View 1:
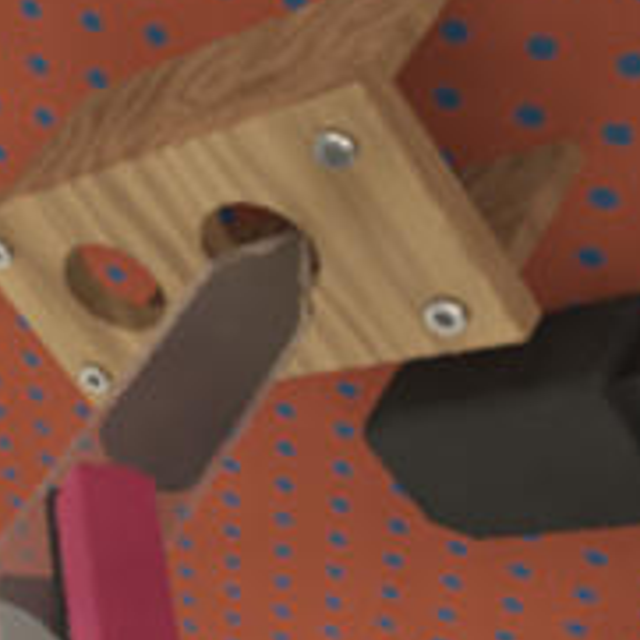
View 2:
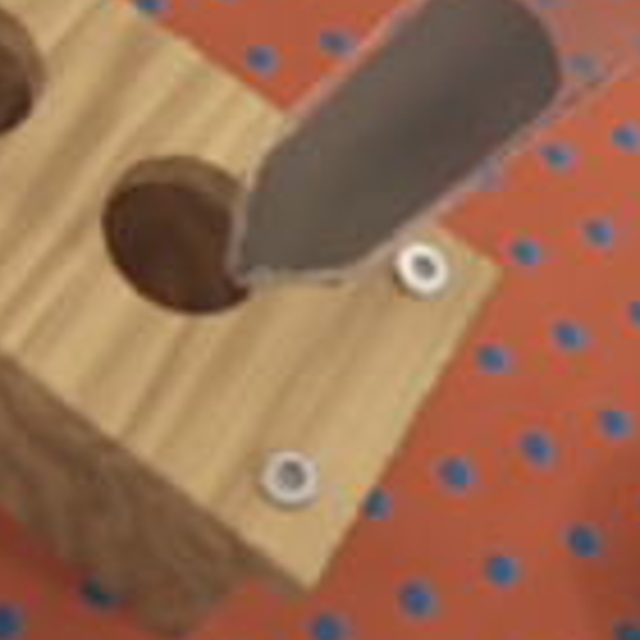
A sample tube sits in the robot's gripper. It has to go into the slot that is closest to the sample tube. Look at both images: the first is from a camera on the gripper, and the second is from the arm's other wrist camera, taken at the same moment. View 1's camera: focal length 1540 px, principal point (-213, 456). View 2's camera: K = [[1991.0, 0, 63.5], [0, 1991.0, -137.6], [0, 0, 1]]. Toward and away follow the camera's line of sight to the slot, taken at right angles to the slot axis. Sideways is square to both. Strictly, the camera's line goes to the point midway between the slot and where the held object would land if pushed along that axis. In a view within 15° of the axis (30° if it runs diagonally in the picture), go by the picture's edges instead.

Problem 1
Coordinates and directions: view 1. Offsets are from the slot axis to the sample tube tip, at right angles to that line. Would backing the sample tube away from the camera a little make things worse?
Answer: No

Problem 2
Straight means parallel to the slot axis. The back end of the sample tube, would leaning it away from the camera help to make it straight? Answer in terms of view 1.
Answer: Yes

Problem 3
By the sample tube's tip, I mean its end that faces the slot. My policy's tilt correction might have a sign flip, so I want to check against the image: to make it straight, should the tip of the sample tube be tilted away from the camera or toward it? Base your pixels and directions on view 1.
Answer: The tip should be tilted toward the camera.

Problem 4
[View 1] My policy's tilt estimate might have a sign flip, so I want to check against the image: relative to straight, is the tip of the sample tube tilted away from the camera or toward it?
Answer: The tip is tilted away from the camera.

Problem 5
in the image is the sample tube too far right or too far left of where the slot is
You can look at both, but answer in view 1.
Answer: too far right

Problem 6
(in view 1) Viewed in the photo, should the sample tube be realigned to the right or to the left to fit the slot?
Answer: Left
